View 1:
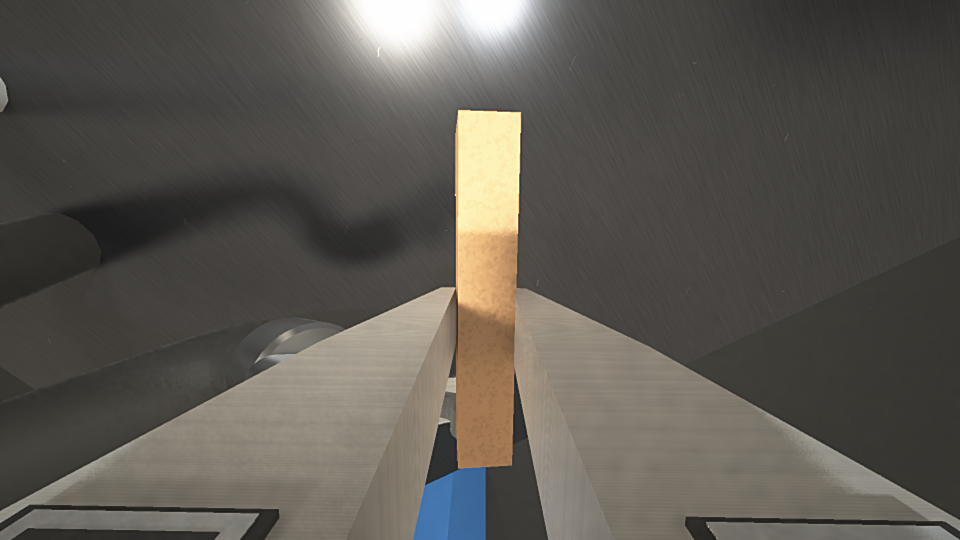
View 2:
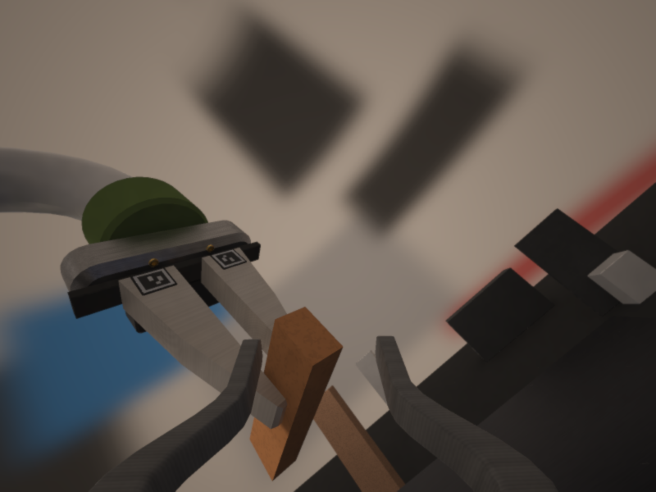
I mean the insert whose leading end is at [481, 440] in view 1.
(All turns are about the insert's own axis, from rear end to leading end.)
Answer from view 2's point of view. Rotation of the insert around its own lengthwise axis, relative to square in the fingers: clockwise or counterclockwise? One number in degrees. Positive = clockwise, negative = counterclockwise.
6
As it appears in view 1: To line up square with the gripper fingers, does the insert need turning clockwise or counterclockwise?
Clockwise
